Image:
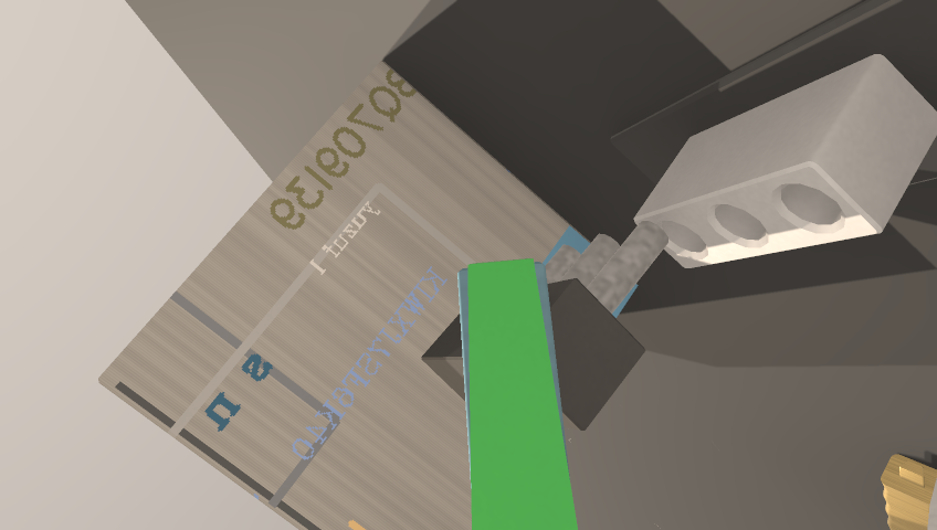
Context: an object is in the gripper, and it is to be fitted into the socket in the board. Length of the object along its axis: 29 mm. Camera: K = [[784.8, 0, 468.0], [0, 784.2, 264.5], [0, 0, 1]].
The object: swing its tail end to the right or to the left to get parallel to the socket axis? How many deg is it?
Right, 4 degrees

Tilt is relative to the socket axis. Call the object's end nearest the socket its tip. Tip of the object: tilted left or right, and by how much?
Right by 4°

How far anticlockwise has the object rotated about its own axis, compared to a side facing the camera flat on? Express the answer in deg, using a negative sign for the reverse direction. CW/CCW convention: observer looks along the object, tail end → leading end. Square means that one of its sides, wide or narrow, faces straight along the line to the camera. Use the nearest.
-17

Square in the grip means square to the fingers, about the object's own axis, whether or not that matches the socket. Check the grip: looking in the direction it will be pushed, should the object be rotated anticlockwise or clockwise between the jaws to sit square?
It should be rotated anticlockwise between the jaws.

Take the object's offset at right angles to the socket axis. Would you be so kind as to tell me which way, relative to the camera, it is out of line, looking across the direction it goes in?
Away from the camera

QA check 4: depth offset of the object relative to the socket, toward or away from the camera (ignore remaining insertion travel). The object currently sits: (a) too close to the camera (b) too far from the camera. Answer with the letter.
b
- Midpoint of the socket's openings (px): [737, 226]
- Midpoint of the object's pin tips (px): [609, 244]
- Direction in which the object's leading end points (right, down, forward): [0.63, -0.71, 0.31]
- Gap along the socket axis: 2 mm
